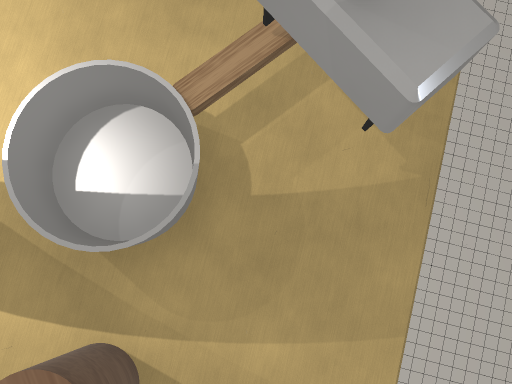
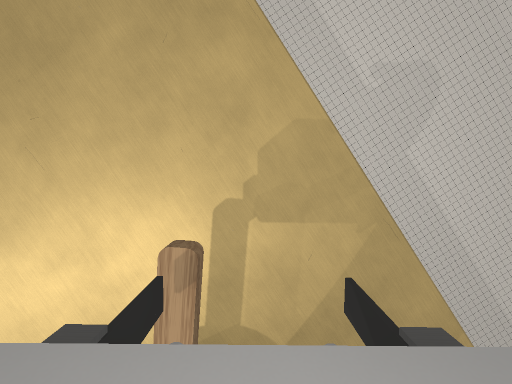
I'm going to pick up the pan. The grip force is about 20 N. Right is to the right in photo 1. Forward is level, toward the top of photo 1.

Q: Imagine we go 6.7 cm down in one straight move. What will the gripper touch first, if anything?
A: The pan
